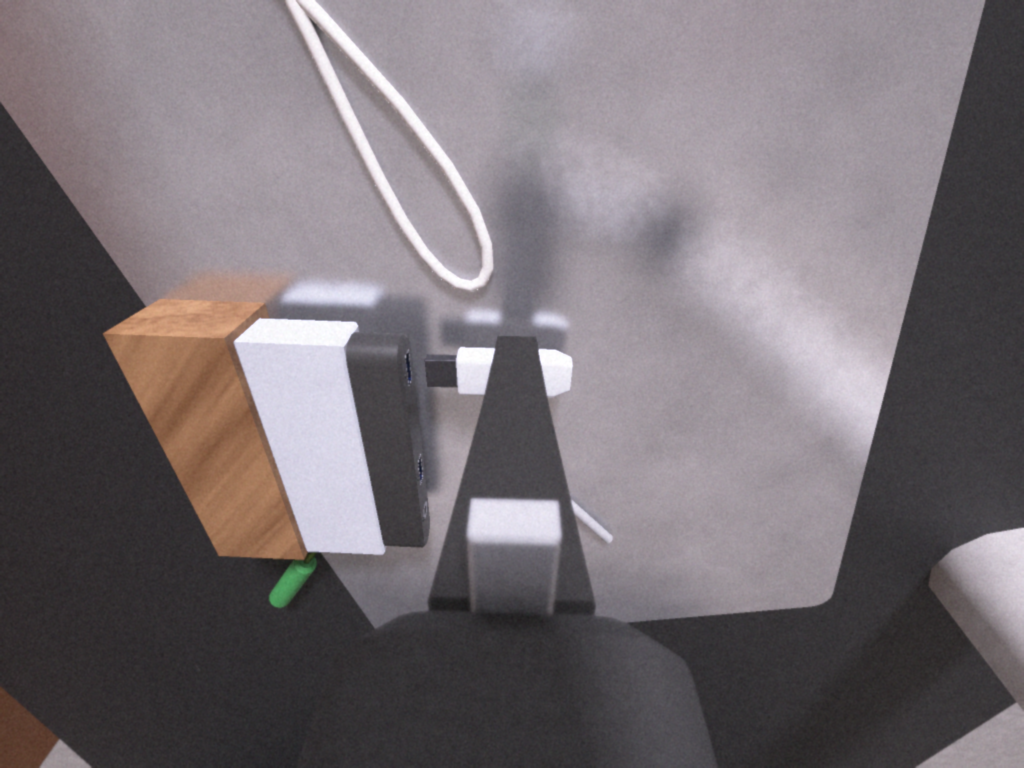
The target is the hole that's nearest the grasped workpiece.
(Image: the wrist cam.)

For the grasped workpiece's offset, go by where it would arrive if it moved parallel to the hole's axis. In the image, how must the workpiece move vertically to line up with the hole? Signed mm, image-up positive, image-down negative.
+1 mm
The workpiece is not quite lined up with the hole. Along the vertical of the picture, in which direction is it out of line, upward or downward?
Downward
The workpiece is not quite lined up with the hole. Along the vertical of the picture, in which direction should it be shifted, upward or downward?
Upward
